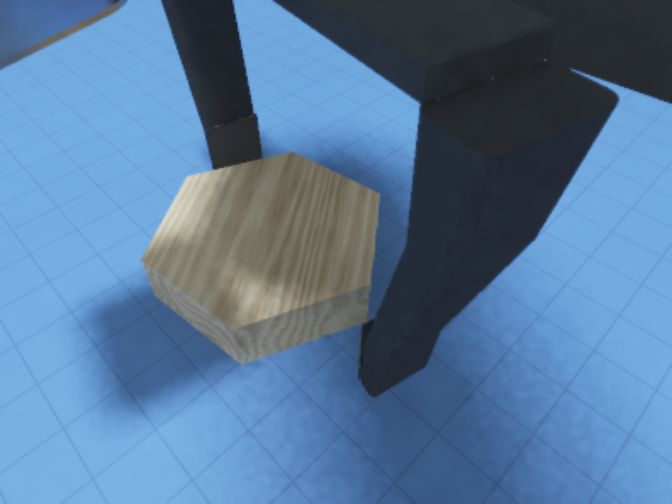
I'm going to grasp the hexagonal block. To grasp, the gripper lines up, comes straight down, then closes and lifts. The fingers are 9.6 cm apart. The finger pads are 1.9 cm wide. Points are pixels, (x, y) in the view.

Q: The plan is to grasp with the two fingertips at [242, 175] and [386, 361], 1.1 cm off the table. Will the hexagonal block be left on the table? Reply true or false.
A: false
